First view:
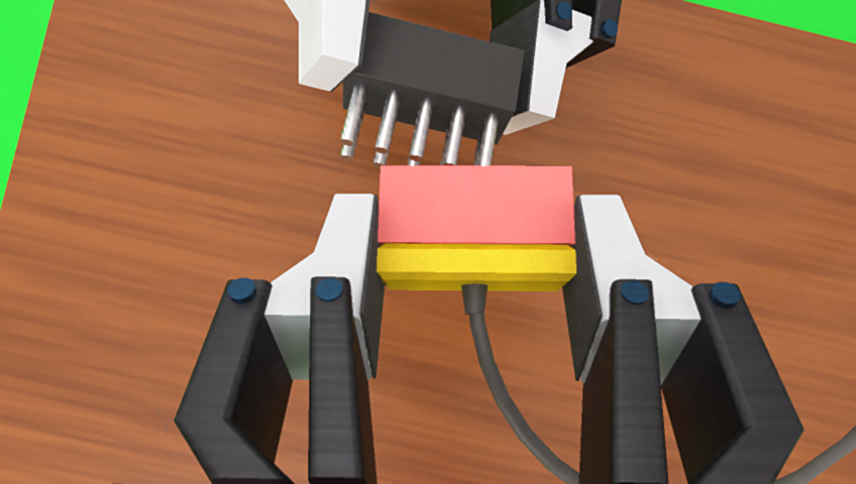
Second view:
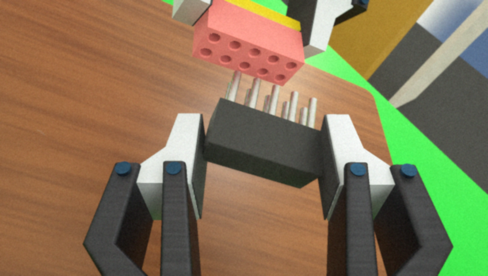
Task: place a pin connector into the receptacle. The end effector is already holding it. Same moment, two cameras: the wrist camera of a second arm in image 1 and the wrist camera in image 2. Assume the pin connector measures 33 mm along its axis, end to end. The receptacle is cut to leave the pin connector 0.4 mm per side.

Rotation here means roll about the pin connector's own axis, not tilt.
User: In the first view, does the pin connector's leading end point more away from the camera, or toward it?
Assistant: Toward
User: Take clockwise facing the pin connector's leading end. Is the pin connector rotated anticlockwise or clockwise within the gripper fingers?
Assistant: Anticlockwise
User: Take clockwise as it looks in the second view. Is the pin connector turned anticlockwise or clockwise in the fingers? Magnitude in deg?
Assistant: Clockwise, 18°
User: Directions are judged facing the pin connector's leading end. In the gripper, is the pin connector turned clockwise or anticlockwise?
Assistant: Anticlockwise
